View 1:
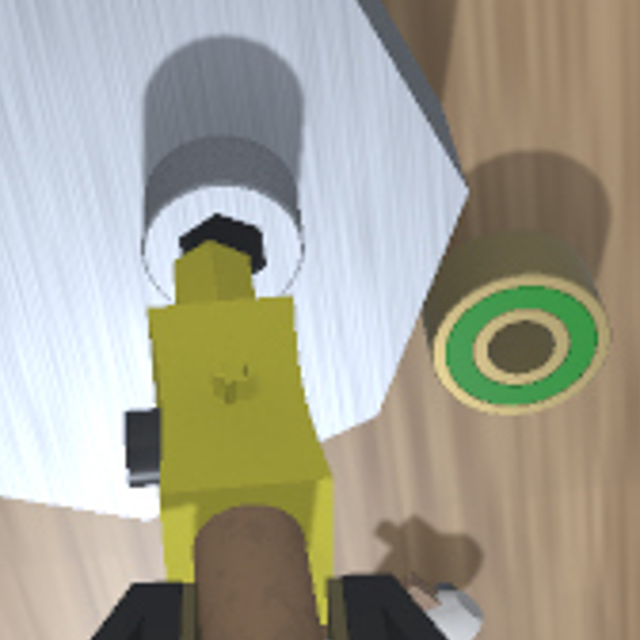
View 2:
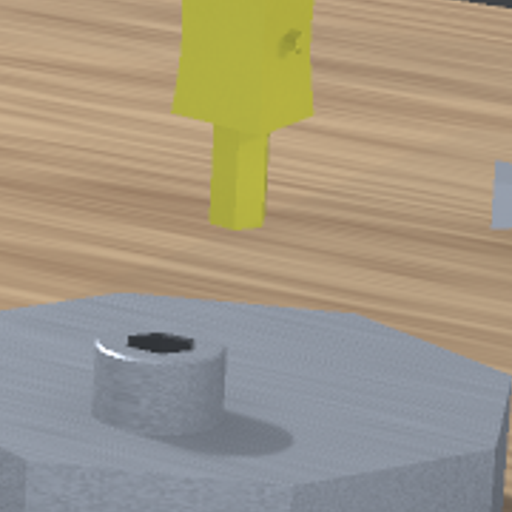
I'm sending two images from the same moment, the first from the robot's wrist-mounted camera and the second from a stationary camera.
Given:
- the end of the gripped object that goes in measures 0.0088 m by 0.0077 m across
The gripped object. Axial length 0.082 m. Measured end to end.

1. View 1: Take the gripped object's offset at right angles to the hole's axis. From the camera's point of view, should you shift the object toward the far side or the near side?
The far side

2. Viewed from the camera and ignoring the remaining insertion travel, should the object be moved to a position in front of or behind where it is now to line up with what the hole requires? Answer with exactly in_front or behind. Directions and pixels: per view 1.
behind

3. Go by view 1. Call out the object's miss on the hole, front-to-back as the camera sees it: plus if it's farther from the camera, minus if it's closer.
-11.3 mm

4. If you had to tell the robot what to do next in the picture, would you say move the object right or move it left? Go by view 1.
I'd say move it right.

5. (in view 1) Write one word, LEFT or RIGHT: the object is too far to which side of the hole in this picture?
LEFT

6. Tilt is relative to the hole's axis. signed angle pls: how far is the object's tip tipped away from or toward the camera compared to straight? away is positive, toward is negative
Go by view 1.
+2°

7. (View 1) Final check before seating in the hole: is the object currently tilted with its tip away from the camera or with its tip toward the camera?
It is tilted with its tip 2° away from the camera.

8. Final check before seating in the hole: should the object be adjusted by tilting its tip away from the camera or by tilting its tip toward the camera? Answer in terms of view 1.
It should be adjusted by tilting its tip 2° toward the camera.

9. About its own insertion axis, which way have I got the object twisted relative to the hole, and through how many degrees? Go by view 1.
Clockwise, through 6 degrees.

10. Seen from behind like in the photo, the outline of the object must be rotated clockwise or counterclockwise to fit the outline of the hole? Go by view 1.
counterclockwise

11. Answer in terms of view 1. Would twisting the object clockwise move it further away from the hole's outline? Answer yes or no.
Yes

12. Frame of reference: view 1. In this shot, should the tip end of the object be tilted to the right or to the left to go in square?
It should be tilted to the right.

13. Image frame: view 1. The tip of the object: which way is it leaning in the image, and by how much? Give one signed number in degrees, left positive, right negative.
3°

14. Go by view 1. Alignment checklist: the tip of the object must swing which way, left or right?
right
